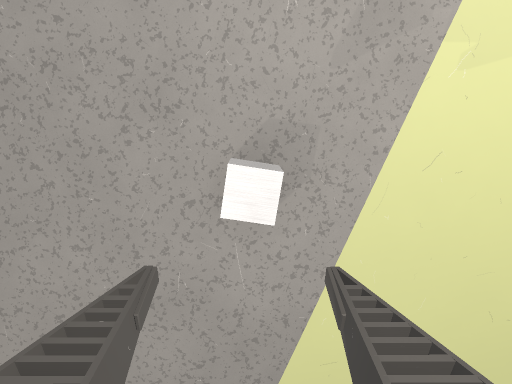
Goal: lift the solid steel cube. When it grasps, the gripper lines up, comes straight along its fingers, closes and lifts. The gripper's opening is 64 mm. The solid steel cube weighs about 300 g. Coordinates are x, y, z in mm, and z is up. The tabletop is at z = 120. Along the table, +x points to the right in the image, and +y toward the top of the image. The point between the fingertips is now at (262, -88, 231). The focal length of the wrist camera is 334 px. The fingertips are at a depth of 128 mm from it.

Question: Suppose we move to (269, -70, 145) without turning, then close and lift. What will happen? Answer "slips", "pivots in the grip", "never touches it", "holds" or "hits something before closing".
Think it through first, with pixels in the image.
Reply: Open fingertips: (204, 186) and (306, 186)
Their height above the table: 25 mm
Way in: clear.
The fingers overlap it by 10 mm from their tips.
Width at the pads: 34 mm
Once gripped, the pads press on it about 5° from head-on.
Weight: about 300 g
Center of mass: (251, 189)
The pads can hold that.
Answer: holds
